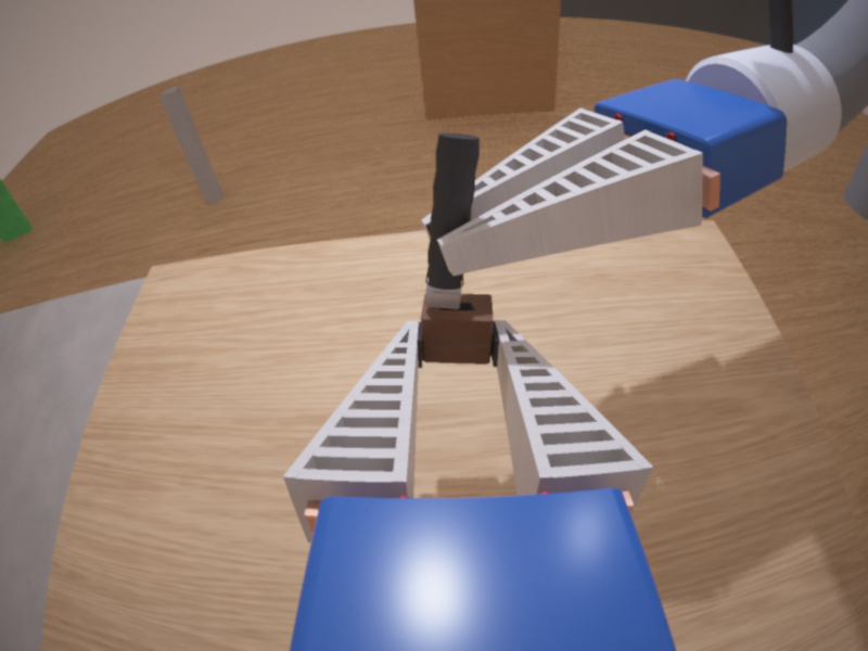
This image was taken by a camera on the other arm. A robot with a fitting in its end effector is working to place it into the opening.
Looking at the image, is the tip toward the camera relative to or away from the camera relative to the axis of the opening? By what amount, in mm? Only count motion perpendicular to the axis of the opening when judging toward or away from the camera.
0.4 mm toward
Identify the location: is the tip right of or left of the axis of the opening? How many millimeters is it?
6.3 mm left
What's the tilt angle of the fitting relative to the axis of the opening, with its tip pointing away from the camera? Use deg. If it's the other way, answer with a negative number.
-1.3
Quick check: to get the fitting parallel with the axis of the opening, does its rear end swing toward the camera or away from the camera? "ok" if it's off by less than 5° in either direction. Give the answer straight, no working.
ok
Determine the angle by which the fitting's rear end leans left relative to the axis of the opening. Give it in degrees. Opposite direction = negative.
-5.6
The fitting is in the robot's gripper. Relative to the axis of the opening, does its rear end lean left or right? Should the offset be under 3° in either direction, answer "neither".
Right
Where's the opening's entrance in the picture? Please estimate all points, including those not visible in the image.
(457, 306)
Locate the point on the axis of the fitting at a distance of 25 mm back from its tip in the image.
(447, 248)
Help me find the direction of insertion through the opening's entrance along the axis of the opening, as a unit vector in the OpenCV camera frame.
[0.02, 0.81, 0.59]
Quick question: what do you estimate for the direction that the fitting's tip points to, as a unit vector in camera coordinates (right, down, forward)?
[-0.08, 0.82, 0.57]
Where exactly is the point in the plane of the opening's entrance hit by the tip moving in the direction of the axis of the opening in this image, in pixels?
(442, 306)
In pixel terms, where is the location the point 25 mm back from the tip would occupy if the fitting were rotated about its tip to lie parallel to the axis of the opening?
(441, 249)
